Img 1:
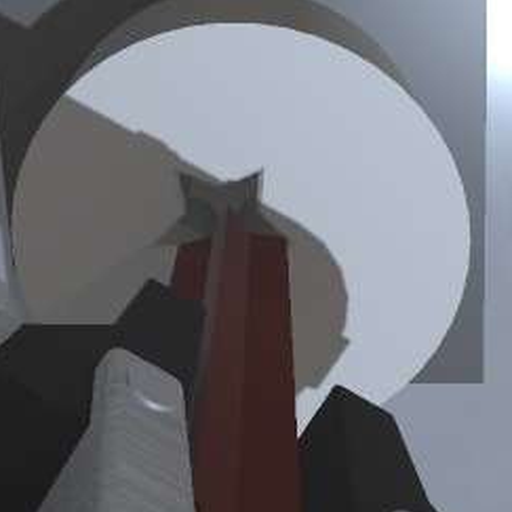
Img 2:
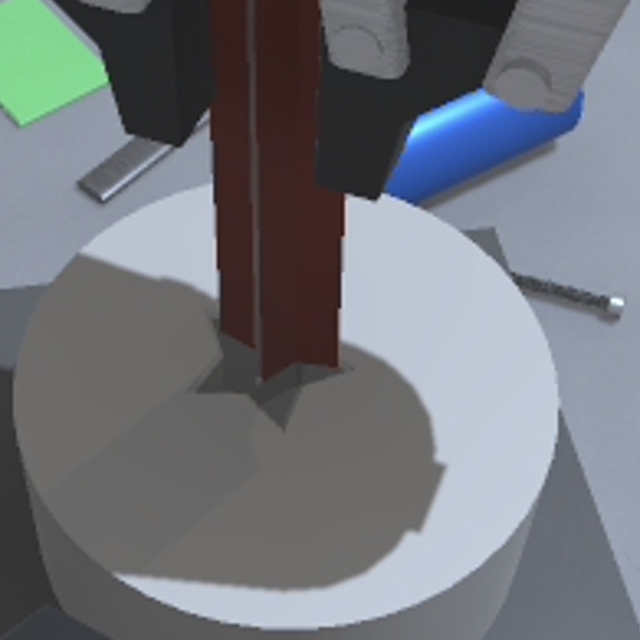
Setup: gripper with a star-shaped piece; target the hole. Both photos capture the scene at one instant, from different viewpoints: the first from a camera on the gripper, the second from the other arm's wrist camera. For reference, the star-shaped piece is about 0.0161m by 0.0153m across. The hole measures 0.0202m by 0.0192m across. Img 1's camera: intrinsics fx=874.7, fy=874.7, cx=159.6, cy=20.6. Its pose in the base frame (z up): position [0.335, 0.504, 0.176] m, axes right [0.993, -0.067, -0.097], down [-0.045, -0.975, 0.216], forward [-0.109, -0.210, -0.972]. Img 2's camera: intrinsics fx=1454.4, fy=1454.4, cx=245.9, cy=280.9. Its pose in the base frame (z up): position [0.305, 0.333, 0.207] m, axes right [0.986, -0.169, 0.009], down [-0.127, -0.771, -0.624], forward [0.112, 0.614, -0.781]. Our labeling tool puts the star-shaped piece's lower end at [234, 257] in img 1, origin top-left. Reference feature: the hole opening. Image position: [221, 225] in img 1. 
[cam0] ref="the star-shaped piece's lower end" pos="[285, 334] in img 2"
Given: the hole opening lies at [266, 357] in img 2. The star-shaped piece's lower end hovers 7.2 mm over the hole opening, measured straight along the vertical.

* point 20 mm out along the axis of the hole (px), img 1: [216, 291]
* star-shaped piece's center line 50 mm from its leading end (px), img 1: [214, 491]
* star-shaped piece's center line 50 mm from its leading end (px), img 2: [286, 28]
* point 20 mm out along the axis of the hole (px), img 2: [269, 262]
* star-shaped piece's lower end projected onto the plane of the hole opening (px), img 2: [284, 366]
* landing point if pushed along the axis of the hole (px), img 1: [235, 236]
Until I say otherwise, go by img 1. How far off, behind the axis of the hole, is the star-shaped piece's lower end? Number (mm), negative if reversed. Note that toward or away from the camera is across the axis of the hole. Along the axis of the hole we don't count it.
1.6
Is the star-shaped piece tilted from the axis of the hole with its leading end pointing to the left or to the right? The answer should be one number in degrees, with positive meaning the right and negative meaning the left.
1
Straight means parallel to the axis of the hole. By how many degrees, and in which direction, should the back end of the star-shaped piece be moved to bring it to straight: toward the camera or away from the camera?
3°, away from the camera
